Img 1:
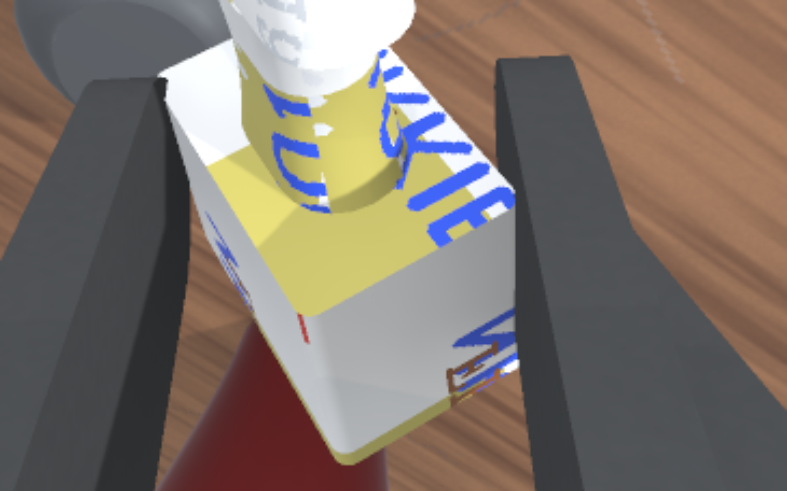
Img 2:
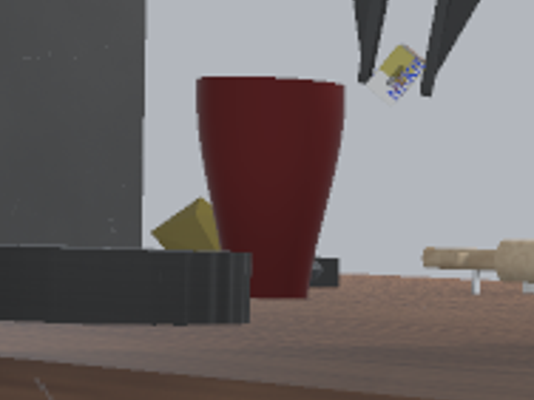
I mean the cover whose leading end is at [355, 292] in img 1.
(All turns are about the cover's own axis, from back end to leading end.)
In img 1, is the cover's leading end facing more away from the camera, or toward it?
away
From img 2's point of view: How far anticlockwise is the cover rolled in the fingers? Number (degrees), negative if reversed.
-29
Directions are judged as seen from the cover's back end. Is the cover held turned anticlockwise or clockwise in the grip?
anticlockwise
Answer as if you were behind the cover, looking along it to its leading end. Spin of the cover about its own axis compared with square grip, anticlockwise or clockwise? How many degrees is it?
29° anticlockwise
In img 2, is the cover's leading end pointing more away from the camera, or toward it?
toward
